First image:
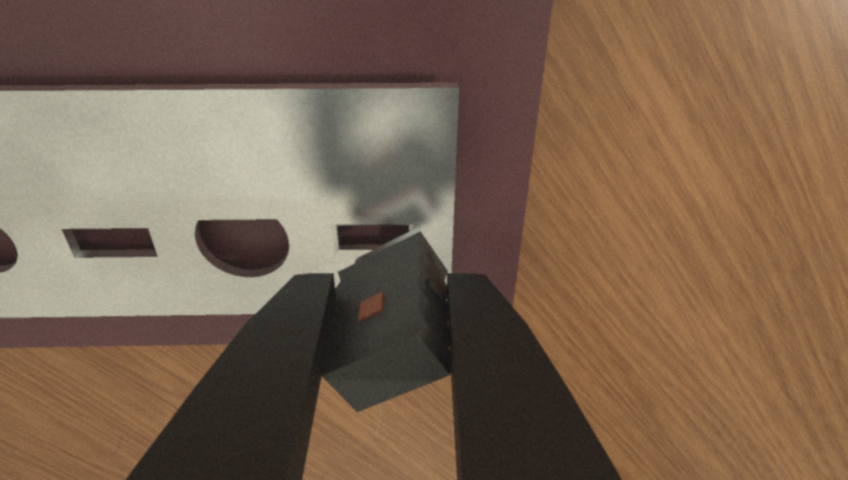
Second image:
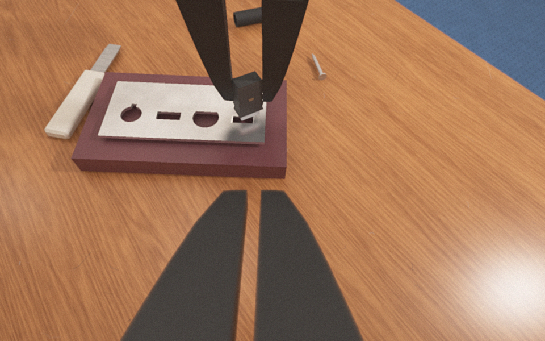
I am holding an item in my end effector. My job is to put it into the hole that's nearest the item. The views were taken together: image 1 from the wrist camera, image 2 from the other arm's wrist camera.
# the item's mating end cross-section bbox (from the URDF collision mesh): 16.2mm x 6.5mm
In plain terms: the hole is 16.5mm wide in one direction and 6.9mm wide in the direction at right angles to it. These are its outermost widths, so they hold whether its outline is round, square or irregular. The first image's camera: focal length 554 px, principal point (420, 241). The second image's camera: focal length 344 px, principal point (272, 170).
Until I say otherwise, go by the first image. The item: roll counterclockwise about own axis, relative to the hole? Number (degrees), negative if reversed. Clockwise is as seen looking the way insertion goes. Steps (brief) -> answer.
Across its tip, its midline runs from (365, 267) to (424, 238)
Matched to the hole, that would run from (359, 253) to (429, 253)
So it's rolled about 30° counterclockwise
Answer: +30
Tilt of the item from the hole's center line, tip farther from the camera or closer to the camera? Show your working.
If it were straight, the item would be seen about 37° from end-on
It's seen about 35° from end-on
Its rear end leans 37 - 35 = 2° closer to the camera, so its tip points farther from the camera
Answer: farther
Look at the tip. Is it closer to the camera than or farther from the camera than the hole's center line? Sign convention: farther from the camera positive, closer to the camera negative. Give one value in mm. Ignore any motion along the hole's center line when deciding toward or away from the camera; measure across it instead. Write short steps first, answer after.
The first image: tip at (394, 253), hole at (373, 240)
The second image: tip at (248, 114), hole at (242, 118)
Let g be the gap along the axis, d the offset away from the first image's camera, and s the offset to the right in the first image
s ≈ 4.8 mm
In the first image it looks 2.5 mm out along the axis: 0.58 g + 0.81 d - 0.03 s = 2.5
In the second image it looks 3.1 mm out along the axis: 0.65 g - 0.75 d - 0.15 s = 3.1
Solving: g = 5.3 mm, d = -0.5 mm
Answer: -0.5
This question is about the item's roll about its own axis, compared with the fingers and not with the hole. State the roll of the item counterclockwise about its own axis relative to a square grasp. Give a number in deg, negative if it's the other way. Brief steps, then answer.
Across its tip, its midline runs from (365, 267) to (424, 238)
Square in the fingers, that would run from (359, 253) to (429, 253)
So it's rolled about 30° counterclockwise
Answer: +30
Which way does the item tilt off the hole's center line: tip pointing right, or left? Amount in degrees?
1° right
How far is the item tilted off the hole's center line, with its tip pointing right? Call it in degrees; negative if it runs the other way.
+1
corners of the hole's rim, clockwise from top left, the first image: (335, 228), (409, 227), (409, 251), (338, 252)
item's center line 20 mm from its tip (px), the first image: (390, 313)
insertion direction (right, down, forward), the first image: [-0.02, -0.58, 0.81]
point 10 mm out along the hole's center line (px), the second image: (242, 110)
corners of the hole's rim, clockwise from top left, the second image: (233, 115), (253, 116), (252, 122), (232, 121)
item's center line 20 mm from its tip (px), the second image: (247, 96)
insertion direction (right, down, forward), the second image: [-0.04, 0.53, 0.85]
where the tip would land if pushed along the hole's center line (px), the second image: (248, 119)
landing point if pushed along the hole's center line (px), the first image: (394, 239)
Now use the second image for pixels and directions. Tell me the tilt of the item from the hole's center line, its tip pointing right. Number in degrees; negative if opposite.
+1
